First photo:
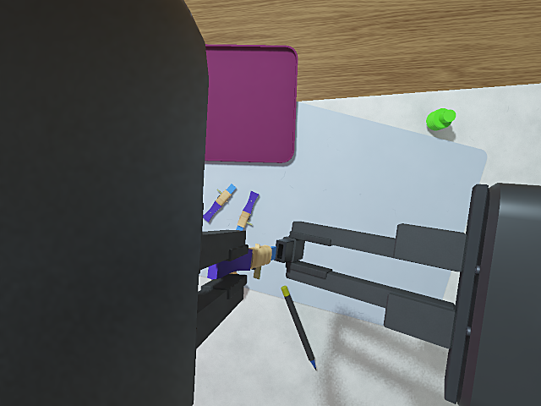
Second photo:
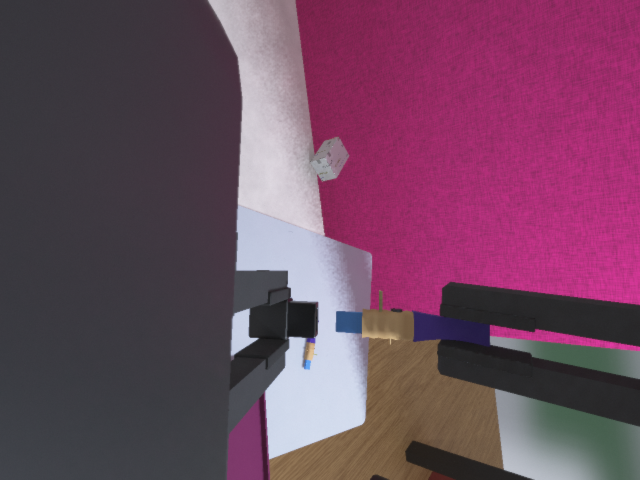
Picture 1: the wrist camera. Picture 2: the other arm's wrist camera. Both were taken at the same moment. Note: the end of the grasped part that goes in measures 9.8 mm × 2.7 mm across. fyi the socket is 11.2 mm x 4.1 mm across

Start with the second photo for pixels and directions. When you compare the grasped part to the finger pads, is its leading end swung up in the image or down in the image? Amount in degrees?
down, 2°
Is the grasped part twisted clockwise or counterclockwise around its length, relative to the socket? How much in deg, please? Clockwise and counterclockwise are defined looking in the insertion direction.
0°
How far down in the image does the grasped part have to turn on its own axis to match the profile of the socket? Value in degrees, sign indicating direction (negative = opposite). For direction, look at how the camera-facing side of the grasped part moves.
0
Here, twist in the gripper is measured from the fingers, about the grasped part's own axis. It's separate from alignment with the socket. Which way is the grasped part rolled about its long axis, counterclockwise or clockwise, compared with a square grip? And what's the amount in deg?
clockwise, 8°
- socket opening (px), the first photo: [279, 251]
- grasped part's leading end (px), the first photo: [274, 252]
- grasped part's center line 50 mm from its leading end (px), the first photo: [233, 262]
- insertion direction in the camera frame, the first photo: [0.53, 0.04, 0.85]
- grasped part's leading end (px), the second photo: [336, 321]
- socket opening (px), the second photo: [316, 319]
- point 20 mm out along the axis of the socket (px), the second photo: [357, 321]
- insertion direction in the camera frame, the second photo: [-0.98, -0.01, 0.18]
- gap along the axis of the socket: 9.5 mm
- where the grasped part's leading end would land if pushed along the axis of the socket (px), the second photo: [316, 320]
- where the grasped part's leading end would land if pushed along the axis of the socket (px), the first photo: [280, 251]
